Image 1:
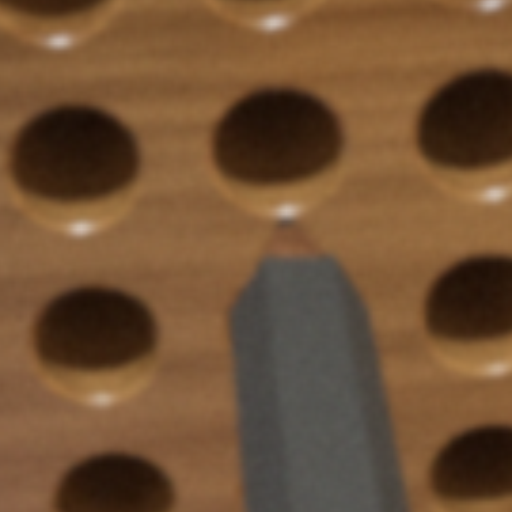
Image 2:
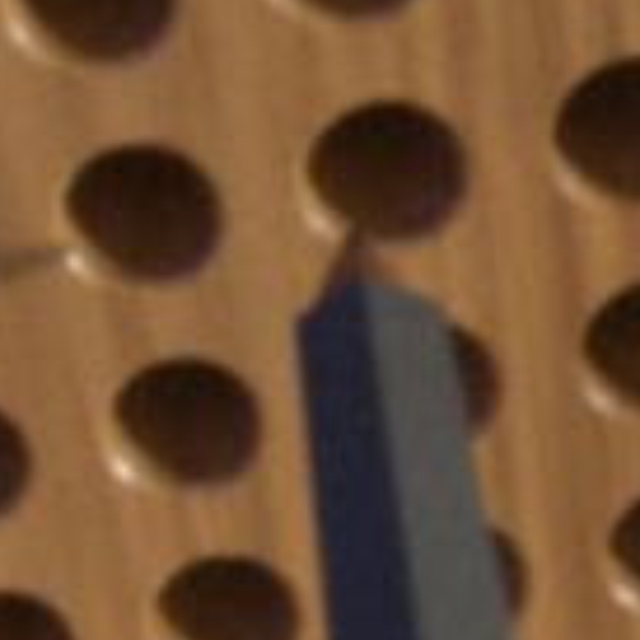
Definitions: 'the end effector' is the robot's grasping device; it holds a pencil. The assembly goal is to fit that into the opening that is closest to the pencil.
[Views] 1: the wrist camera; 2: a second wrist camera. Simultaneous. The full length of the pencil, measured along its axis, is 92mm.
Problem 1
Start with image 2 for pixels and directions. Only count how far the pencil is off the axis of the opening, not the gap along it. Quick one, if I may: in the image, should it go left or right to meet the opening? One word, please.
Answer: right
